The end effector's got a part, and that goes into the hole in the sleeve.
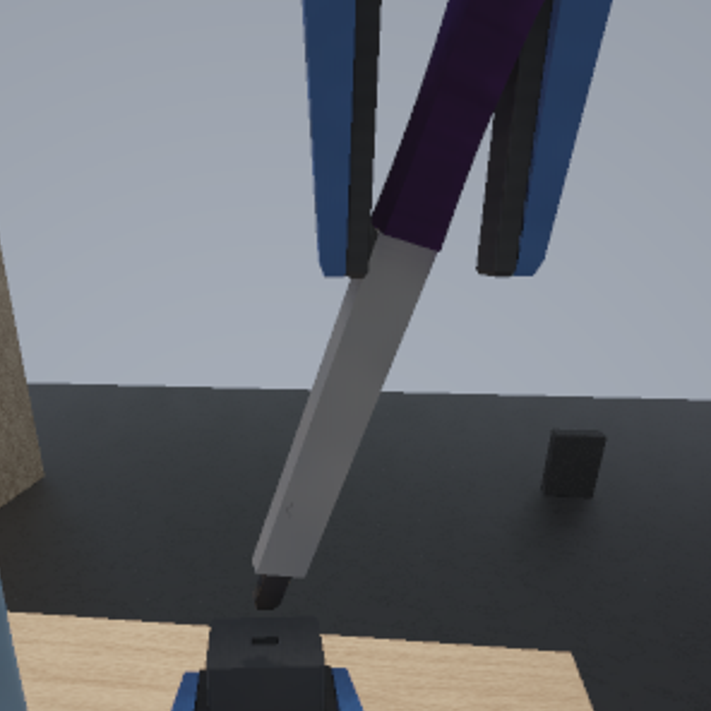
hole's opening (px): [265, 640]
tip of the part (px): [263, 607]
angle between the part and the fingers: 21°
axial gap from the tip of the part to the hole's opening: 7.3 mm
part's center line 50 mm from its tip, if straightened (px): [253, 189]
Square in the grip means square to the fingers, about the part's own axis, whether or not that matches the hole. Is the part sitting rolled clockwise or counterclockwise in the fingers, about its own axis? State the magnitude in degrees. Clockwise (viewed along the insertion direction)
Unclear from this view: somewhere between 13° clockwise and 28° counterclockwise. I'd look again from closer, or from another side.
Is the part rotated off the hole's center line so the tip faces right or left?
left
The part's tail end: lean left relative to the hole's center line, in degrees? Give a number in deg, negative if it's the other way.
-18
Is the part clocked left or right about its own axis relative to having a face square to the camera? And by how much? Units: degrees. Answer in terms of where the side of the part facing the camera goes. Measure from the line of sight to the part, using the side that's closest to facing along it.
Hard to tell from this view: somewhere between 6° right and 47° right. I'd look again from closer, or from another side.
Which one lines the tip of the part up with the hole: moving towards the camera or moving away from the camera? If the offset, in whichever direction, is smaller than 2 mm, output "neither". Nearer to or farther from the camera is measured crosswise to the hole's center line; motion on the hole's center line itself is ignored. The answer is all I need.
away
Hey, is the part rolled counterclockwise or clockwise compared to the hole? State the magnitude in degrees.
Can't tell exactly from this view: probably between 1° counterclockwise and 42° counterclockwise. A closer look or another angle would help.
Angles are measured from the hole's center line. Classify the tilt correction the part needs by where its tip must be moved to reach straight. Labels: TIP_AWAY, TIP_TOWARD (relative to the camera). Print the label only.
TIP_TOWARD
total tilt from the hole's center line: 21°
